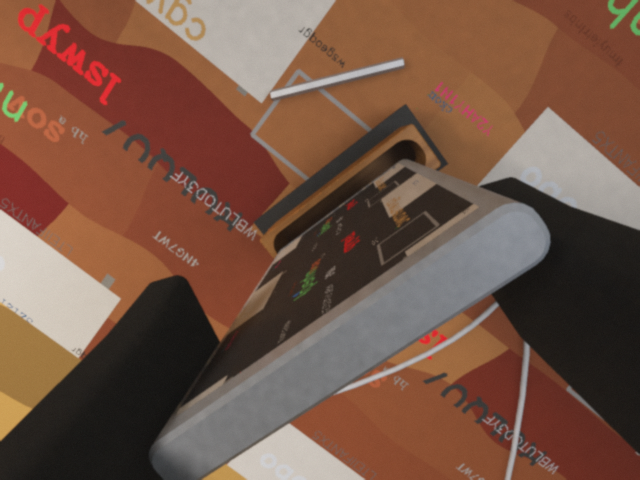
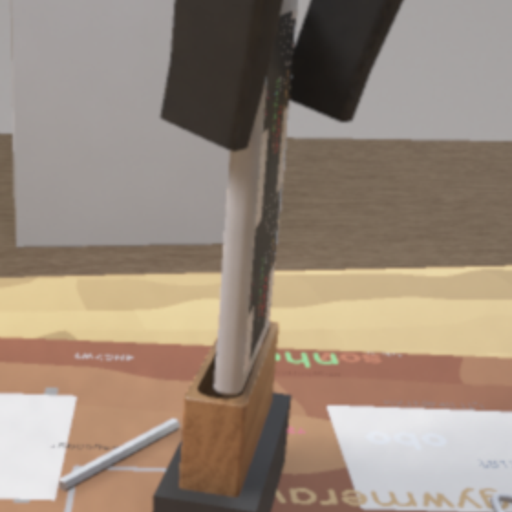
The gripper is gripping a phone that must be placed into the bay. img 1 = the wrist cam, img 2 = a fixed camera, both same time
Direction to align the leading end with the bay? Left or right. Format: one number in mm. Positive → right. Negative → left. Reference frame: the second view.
-2.3

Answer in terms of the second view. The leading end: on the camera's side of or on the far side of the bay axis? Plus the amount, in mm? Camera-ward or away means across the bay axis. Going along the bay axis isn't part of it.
Camera's side, 3.3 mm

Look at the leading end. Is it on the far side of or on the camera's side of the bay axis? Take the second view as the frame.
Camera's side

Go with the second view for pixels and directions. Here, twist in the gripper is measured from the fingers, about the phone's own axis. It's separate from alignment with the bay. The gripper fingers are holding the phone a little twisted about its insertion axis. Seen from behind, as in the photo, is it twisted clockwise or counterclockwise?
Counterclockwise

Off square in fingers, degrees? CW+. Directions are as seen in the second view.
-20°

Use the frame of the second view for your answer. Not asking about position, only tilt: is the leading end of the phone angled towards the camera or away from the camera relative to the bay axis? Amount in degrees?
0°

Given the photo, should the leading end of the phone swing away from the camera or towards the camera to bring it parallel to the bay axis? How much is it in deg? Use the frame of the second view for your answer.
0°

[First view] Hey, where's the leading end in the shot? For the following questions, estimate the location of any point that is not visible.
[345, 215]

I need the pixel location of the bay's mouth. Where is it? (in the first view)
[347, 203]

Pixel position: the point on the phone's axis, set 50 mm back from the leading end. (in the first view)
[341, 250]

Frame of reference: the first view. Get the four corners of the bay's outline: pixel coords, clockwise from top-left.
[267, 241], [410, 132], [432, 164], [289, 268]

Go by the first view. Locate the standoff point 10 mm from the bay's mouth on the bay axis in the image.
[346, 207]

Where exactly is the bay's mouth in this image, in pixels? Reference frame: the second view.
[236, 355]

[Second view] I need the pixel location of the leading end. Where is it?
[243, 355]

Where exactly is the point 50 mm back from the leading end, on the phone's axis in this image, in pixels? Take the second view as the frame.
[256, 197]

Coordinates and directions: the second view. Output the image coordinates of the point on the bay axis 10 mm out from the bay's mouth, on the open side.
[238, 326]

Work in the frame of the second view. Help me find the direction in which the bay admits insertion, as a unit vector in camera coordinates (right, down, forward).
[-0.06, 0.92, 0.38]

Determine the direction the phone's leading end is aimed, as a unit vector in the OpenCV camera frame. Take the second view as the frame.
[-0.06, 0.92, 0.39]

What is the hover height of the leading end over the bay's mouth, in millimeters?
1.6 mm

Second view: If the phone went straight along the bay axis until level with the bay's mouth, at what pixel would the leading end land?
[243, 360]

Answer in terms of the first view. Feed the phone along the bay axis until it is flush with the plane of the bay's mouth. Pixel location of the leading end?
[345, 214]
